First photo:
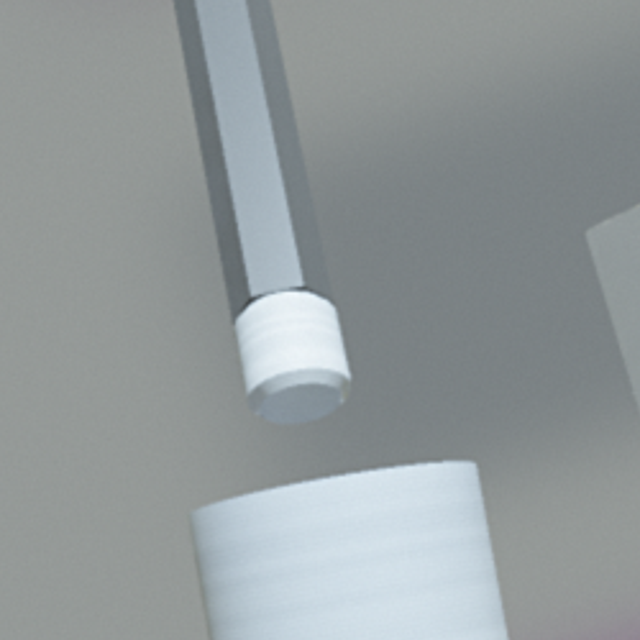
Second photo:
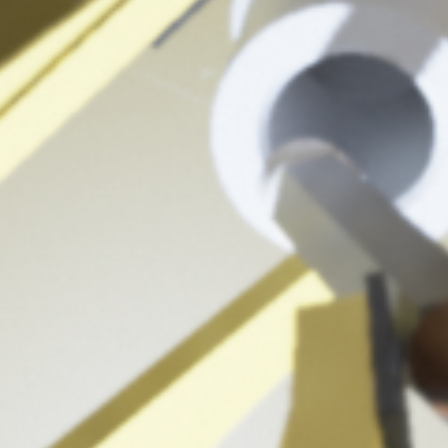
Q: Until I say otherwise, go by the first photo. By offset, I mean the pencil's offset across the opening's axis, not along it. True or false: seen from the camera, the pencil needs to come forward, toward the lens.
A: False
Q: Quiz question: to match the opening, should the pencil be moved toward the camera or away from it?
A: Away from it
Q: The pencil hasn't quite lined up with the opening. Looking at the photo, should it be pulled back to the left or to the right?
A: It should be pulled back to the right.
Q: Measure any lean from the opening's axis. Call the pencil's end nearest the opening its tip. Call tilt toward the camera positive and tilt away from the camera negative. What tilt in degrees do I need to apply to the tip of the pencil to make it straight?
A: -19°
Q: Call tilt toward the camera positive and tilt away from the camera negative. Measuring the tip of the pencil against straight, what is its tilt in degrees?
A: +19°
